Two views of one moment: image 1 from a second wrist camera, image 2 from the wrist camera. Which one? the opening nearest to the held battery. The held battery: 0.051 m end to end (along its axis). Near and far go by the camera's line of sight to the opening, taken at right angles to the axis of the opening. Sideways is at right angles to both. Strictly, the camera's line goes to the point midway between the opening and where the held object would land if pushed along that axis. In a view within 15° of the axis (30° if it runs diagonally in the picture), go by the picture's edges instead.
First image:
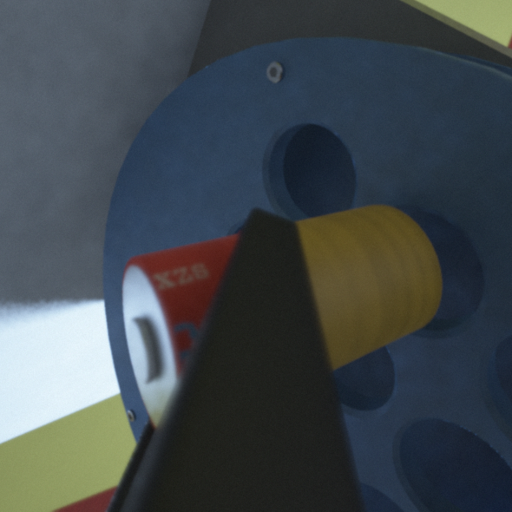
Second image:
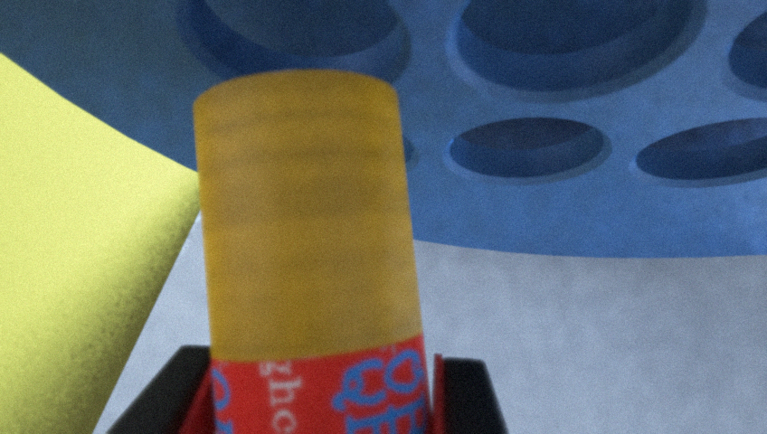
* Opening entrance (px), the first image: (414, 272)
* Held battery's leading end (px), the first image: (387, 266)
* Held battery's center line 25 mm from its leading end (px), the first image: (289, 299)
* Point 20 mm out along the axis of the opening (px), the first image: (368, 308)
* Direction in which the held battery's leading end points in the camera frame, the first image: [0.83, -0.12, 0.54]
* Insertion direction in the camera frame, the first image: [0.66, -0.16, 0.74]
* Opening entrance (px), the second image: (296, 46)
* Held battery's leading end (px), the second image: (298, 104)
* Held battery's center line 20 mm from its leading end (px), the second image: (312, 257)
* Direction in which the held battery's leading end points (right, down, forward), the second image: [-0.10, -0.99, 0.09]
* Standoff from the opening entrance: 6.0 mm
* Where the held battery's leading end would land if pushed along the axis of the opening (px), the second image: (302, 64)
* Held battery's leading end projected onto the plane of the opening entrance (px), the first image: (399, 258)
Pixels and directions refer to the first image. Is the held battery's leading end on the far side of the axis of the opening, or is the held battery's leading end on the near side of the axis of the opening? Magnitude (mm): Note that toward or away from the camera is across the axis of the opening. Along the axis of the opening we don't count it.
0.6 mm to the far side
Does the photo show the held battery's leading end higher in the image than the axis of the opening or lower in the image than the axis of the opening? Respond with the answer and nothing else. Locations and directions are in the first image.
Higher
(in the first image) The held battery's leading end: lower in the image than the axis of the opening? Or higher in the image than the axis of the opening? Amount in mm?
4.0 mm higher
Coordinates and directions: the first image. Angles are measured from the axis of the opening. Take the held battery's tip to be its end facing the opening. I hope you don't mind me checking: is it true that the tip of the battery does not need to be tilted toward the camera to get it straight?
Yes
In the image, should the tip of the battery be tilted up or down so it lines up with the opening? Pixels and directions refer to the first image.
up
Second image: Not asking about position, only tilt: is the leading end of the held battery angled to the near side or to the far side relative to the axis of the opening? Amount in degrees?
10 degrees to the near side
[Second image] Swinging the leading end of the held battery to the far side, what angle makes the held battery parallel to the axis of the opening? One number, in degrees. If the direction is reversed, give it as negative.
10
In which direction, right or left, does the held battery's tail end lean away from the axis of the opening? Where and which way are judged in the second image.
Right
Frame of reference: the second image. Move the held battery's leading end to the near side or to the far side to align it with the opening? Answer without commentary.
Near side
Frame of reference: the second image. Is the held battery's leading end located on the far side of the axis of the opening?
Yes
